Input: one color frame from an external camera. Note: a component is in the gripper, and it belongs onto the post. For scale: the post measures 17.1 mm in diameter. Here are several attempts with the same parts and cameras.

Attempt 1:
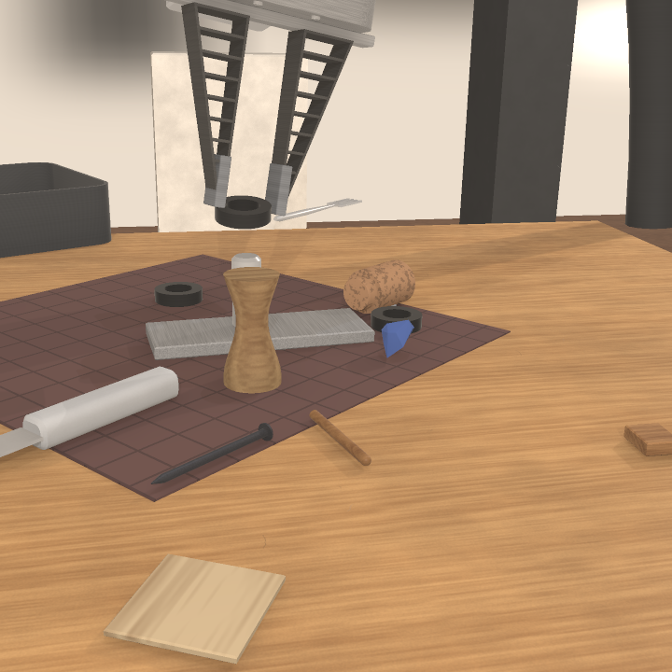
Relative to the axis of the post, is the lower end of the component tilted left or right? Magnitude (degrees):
Left, 1°
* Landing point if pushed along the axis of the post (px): (243, 256)

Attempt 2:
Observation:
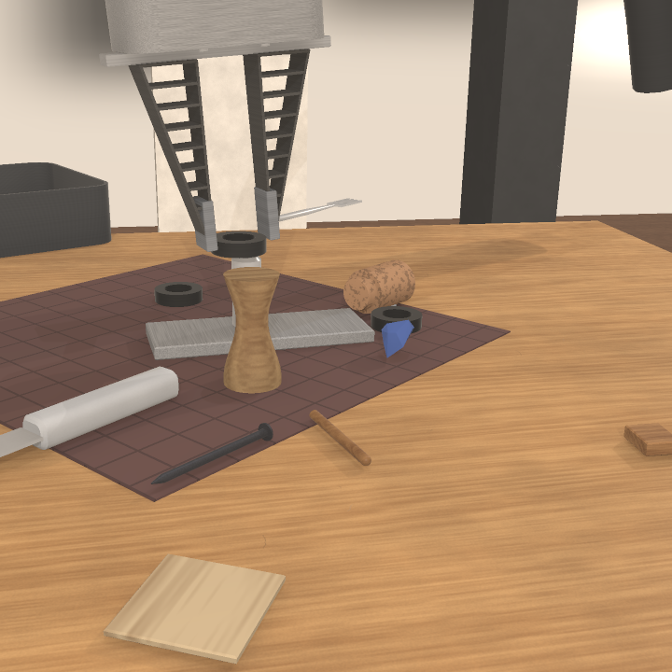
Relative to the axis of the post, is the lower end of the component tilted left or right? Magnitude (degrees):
0°
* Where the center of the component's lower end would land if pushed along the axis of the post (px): (238, 256)

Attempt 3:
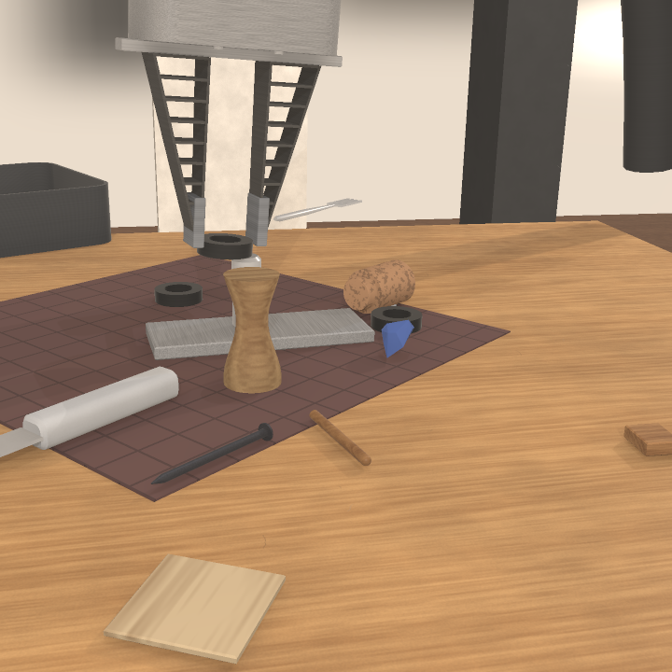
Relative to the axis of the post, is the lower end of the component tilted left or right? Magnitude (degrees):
Left, 4°
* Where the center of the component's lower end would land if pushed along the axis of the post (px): (224, 255)
